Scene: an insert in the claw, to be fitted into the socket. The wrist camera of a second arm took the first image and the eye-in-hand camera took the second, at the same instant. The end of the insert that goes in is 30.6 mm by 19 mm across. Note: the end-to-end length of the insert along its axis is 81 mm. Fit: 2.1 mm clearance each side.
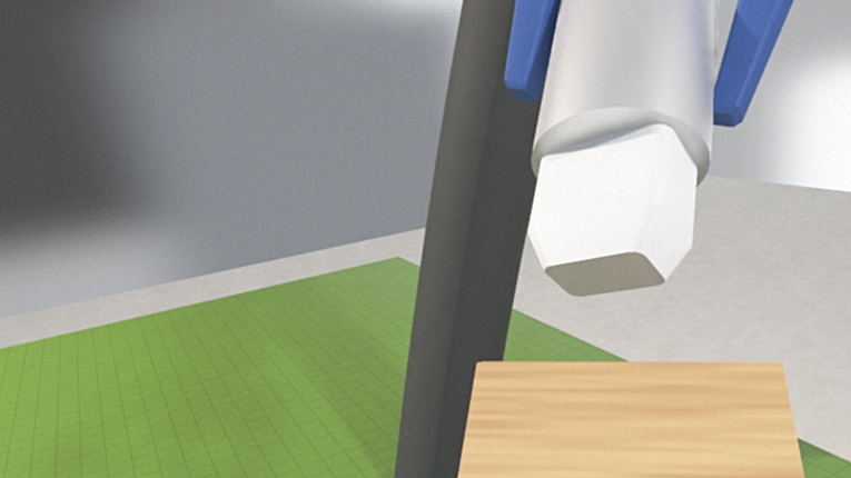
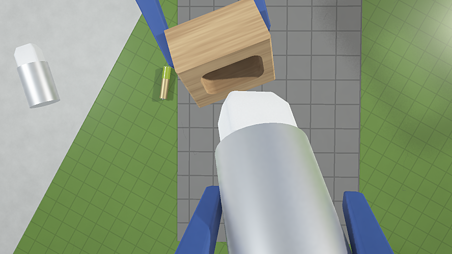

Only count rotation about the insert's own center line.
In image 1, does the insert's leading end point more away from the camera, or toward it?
Toward

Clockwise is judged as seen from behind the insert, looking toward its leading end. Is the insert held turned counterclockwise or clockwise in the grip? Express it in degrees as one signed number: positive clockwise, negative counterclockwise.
18

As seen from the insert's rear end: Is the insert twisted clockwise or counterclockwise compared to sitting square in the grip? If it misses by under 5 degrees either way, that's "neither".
Clockwise
